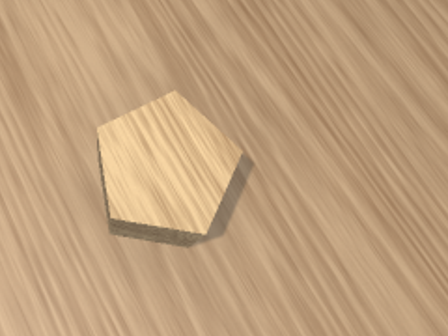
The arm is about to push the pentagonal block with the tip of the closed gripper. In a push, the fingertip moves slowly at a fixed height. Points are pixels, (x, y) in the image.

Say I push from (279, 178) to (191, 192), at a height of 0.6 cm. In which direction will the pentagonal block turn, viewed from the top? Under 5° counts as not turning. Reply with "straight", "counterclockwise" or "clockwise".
straight
